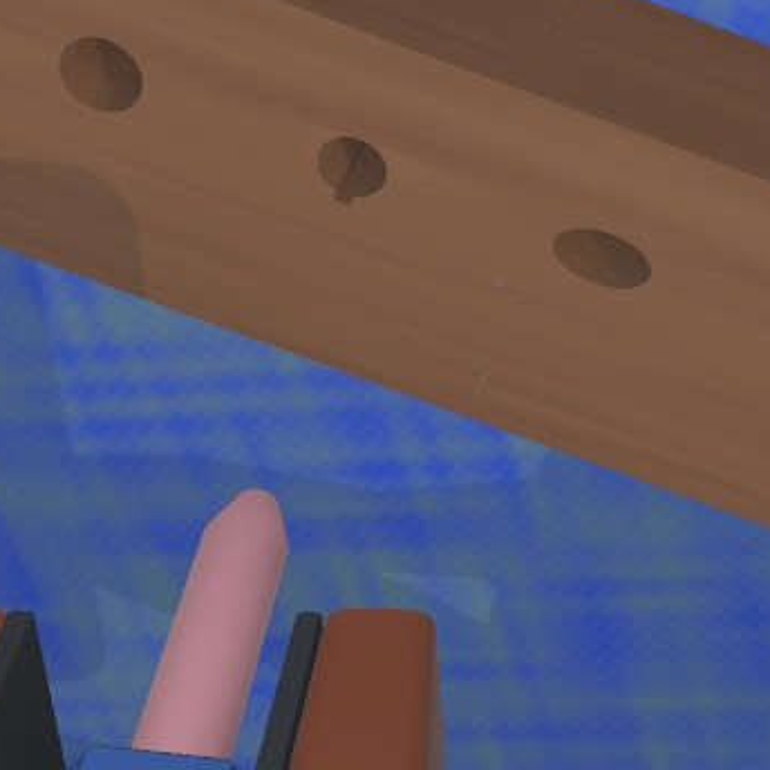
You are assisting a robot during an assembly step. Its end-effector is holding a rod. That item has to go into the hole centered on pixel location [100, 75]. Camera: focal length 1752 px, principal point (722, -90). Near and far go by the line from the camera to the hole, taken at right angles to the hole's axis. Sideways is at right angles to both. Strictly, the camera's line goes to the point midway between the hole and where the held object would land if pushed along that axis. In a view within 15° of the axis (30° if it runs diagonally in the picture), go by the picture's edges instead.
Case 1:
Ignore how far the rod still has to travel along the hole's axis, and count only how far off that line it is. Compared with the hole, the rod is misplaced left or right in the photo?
Right

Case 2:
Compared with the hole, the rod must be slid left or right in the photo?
Left

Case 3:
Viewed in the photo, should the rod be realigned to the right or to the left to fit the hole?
Left

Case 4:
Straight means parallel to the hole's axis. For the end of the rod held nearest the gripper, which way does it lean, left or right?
right

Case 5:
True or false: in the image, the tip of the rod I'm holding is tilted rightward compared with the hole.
False

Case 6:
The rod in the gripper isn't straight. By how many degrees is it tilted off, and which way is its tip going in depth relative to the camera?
5.7°, tip away from the camera

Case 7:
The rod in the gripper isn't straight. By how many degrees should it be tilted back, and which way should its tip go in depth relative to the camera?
5.7°, tip toward the camera

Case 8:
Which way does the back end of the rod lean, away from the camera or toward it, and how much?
Toward the camera, 5.7 degrees.

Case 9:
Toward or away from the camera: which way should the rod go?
Toward the camera
